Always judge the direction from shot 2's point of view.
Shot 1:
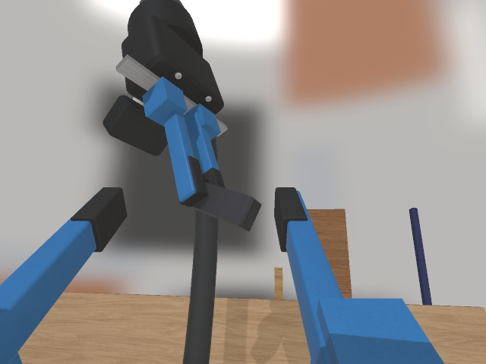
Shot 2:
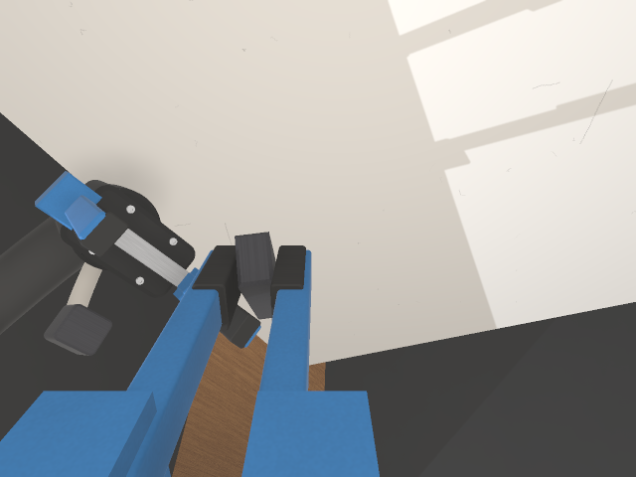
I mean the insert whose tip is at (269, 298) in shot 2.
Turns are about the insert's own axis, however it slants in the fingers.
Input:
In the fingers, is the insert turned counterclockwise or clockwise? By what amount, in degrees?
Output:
Counterclockwise, 8 degrees

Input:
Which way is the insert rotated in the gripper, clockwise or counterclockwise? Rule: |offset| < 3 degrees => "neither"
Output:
Counterclockwise

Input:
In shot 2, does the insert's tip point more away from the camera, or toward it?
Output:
Away
